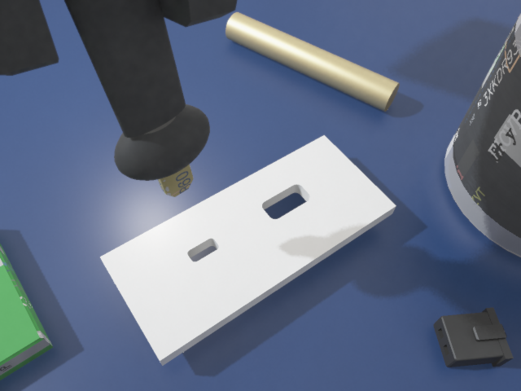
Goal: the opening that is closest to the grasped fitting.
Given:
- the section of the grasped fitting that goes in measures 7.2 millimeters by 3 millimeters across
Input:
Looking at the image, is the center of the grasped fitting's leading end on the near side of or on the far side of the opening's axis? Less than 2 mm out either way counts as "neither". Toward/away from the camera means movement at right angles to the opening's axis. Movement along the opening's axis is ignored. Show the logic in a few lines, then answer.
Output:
Tip at [179, 190], opening at [203, 249]
Gap along the axis ≈ 22.9 mm
Pushed straight in, it lands at [189, 240]
Its miss has a component of 12.1 px to the far side
Scale that way ≈ 3.32 px/mm
Offset = 12.1 / 3.32 = 3.6 mm
Final answer: far side
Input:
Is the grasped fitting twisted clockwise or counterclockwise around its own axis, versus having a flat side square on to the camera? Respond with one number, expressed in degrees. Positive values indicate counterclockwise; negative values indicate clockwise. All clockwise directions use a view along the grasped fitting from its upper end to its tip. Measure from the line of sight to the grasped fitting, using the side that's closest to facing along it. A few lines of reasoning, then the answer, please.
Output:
Across its tip, its midline runs from [172, 195] to [187, 185]
Square to the camera, that would run from [171, 193] to [188, 187]
So it's rolled about 16° counterclockwise
Final answer: +16
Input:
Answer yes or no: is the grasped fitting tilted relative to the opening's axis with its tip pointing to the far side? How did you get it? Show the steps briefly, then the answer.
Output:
If it were straight, the grasped fitting would be seen about 36° from end-on
It's seen about 35° from end-on
Its upper end leans 36 - 35 = 1° to the near side, so its tip points to the far side
Final answer: yes
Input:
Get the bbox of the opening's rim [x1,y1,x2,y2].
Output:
[185, 236, 220, 263]
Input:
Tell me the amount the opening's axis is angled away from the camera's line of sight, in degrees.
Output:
28°
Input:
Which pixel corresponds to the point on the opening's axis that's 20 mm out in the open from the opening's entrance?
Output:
[197, 208]
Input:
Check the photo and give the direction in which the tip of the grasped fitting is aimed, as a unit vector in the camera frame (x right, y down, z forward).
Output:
[0.04, 0.53, 0.85]
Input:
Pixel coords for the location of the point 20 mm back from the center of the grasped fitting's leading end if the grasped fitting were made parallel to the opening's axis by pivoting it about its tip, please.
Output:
[168, 130]
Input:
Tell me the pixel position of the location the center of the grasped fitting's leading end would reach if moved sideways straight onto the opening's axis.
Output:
[196, 201]
